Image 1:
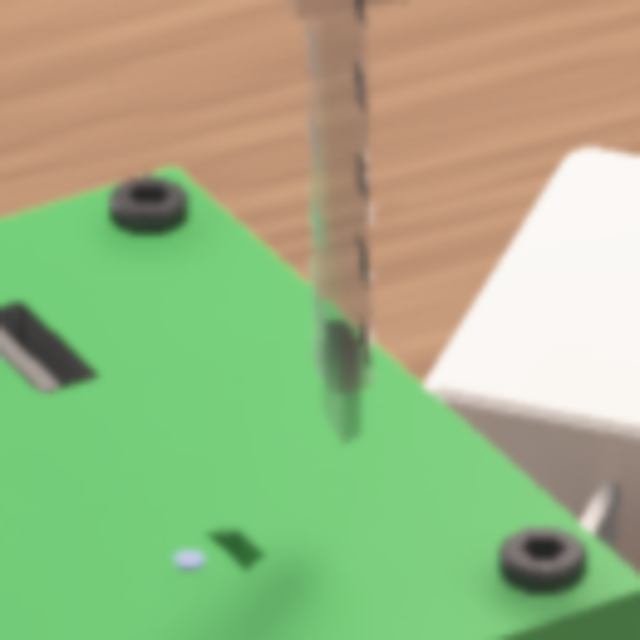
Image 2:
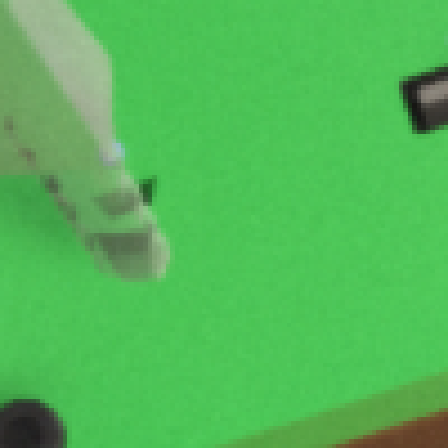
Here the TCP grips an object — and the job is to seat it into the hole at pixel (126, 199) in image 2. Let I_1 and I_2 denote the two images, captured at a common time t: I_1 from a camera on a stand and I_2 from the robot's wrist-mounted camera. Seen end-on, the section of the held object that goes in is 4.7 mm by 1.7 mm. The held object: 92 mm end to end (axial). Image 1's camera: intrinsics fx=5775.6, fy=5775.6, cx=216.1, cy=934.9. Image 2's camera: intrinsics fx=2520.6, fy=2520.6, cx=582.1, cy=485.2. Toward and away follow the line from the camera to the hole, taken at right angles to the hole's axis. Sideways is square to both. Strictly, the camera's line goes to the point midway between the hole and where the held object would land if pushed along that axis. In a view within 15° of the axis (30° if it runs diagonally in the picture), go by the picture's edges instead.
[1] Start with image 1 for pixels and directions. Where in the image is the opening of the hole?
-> (239, 546)
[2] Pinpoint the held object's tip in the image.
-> (344, 427)
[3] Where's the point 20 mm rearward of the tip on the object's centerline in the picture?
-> (339, 185)
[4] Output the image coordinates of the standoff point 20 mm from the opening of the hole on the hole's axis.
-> (238, 307)
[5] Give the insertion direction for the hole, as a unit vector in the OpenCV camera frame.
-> [0.01, 0.79, 0.62]
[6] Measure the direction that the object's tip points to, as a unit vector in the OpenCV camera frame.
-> [0.03, 0.78, 0.63]
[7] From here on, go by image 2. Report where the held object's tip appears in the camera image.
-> (141, 271)
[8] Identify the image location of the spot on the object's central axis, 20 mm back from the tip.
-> (94, 192)
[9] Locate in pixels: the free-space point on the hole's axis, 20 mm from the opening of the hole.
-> (80, 122)
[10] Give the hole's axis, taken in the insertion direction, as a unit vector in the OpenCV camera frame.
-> [-0.01, 0.18, 0.98]
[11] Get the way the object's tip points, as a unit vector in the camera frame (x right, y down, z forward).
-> [0.00, 0.20, 0.98]
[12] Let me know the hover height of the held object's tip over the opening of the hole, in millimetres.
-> 7.3
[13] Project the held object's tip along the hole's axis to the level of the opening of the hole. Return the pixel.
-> (156, 294)
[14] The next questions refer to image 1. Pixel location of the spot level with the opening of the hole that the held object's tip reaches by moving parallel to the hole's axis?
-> (343, 512)
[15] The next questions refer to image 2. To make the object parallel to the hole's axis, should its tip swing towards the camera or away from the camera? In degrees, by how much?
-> 1 degree away
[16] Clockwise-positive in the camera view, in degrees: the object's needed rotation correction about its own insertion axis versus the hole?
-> -15°
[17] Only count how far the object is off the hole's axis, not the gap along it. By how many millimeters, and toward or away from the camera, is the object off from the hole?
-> 8.4 mm toward the camera.
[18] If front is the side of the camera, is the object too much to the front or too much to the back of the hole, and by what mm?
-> Too much to the front, 8.4 mm.
